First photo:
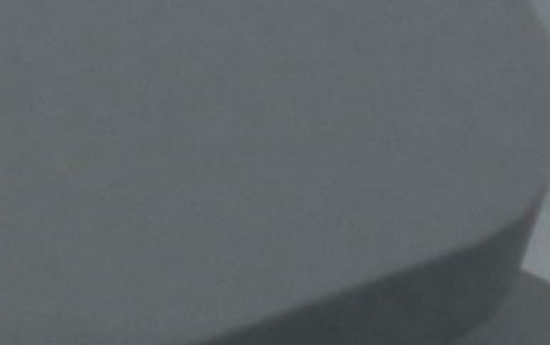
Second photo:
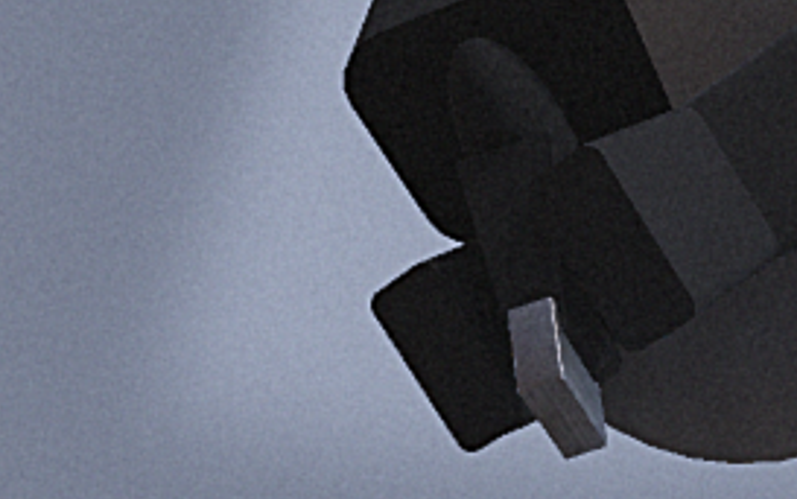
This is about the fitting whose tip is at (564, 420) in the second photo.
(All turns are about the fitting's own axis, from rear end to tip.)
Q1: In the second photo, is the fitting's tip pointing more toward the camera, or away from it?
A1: Toward

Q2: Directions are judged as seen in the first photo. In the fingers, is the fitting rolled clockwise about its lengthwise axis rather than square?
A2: No

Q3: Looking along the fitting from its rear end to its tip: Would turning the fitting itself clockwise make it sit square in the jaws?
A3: Yes

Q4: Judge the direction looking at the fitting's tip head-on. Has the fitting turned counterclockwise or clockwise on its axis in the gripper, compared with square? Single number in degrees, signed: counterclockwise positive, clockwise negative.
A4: -20
